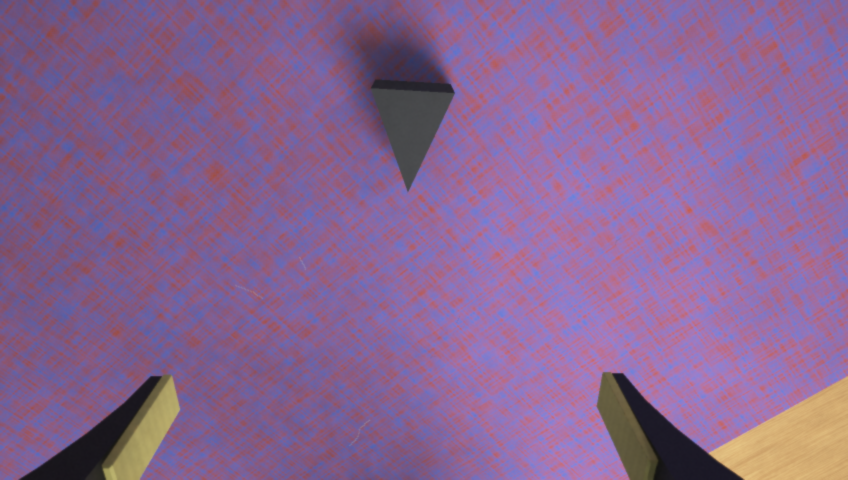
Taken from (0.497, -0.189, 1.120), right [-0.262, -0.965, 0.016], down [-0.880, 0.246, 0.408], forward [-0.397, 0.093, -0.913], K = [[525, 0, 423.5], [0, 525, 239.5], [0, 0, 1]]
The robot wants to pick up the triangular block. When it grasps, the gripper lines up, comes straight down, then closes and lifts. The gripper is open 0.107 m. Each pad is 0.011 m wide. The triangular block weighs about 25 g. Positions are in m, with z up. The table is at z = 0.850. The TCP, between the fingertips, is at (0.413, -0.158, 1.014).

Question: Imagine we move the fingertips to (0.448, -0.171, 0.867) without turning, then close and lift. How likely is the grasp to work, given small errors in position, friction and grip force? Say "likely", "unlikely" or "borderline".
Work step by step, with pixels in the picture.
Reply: Open fingertips: (295, 123) and (518, 124)
Their height above the table: 0.017 m
Way in: clear.
The fingers overlap it by 0.013 m from their tips.
Width at the pads: 0.027 m
Once gripped, the pads press on it about 20° from head-on.
Weight: about 25 g
Center of mass: (411, 119), 0.002 m horizontally from the middle of where it's gripped
The pads can hold that.
Answer: likely

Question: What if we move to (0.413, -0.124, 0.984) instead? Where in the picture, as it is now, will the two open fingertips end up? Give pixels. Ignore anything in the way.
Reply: (114, 349) and (457, 348)

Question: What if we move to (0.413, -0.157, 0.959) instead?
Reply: (238, 286) and (544, 285)

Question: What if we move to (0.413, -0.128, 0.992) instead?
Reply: (112, 364) and (473, 362)

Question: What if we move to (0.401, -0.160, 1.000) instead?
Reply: (219, 390) and (592, 387)

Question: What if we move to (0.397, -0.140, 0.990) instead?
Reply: (176, 390) and (521, 387)
